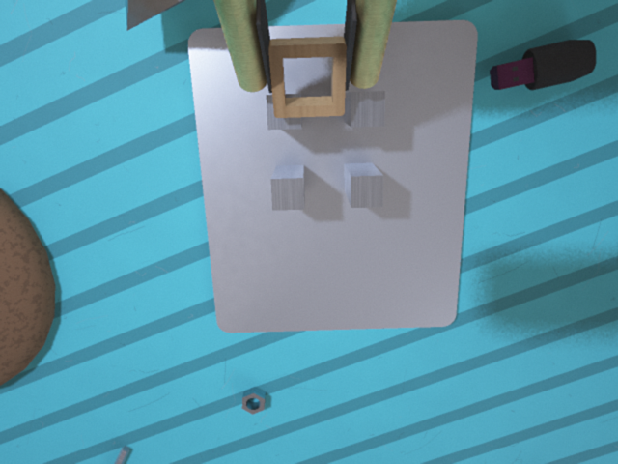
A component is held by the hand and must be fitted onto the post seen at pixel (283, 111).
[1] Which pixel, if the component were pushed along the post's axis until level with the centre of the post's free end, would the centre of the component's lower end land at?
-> (307, 74)
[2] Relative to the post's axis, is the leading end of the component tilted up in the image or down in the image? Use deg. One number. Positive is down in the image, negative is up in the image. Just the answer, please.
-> -24.2
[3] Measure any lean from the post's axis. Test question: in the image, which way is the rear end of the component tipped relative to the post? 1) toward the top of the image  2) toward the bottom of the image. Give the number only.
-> 2
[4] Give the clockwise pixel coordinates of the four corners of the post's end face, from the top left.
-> (265, 94), (300, 93), (301, 128), (267, 129)
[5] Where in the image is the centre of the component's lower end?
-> (307, 74)
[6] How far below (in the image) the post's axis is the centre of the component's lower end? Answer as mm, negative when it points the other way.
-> -11
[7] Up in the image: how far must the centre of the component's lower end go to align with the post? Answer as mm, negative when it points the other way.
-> -11
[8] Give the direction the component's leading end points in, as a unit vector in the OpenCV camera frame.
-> [-0.03, -0.66, 0.75]
